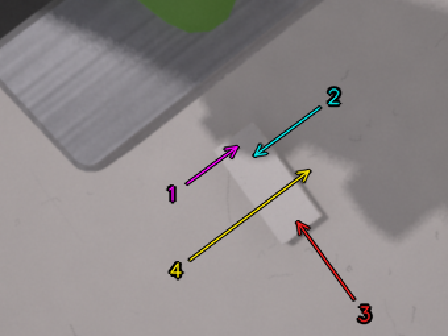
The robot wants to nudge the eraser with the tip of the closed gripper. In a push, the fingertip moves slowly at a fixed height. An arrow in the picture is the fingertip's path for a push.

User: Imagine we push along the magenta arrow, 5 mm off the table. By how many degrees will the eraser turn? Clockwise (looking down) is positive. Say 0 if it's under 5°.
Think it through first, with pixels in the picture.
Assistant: The push goes from (187, 183) to (236, 147).
In the picture, it goes mostly right.
The center of mass is at (269, 183).
The push's line passes above the center of mass.
Pushing right, above the center of mass, turns it clockwise.
Answer: 22
